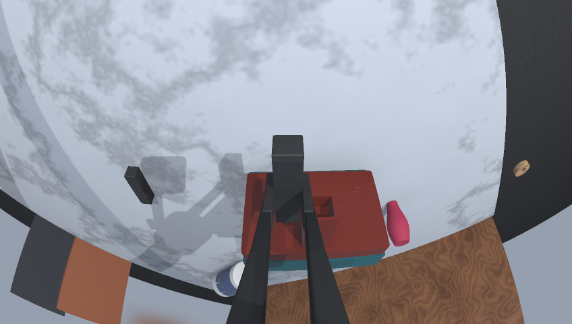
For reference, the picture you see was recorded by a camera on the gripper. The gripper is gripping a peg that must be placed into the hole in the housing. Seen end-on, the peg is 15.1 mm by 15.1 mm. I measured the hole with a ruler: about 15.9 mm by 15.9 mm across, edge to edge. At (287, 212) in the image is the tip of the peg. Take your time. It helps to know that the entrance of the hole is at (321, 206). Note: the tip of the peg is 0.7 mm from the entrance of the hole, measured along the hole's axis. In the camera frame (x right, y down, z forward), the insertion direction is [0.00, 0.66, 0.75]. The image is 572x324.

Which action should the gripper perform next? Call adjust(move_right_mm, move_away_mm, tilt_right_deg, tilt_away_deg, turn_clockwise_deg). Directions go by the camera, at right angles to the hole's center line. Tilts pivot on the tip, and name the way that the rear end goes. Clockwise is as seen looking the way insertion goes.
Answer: adjust(21.4, 8.0, 1, -4, -1)
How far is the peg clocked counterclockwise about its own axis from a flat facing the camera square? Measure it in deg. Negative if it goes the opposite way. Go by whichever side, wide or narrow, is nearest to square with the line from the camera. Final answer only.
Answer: 0
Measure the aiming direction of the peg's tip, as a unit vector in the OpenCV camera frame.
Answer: [0.00, 0.71, 0.70]
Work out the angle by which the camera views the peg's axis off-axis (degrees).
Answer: 33
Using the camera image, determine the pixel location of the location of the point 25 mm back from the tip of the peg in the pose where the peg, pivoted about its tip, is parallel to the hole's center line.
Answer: (287, 191)
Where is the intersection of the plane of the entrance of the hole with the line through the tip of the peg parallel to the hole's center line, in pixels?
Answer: (287, 213)
